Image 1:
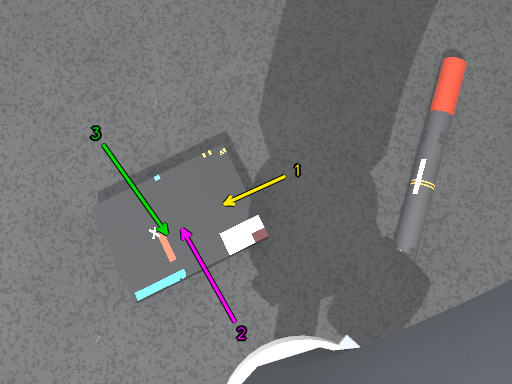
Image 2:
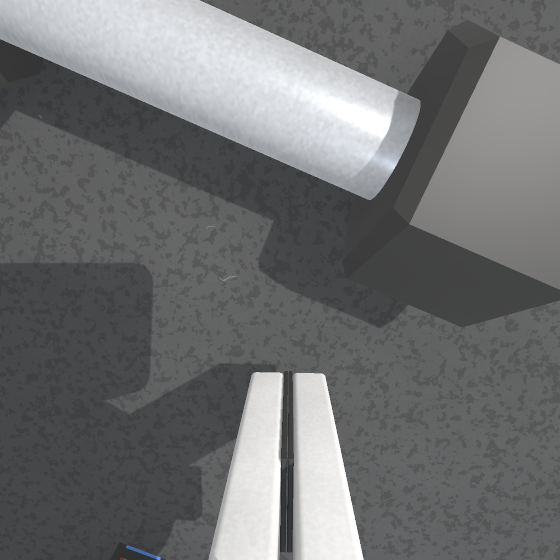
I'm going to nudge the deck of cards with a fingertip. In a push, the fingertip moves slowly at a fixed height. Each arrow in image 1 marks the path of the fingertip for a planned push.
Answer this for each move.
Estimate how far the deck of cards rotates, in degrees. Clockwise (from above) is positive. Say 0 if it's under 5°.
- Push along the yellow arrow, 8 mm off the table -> 0
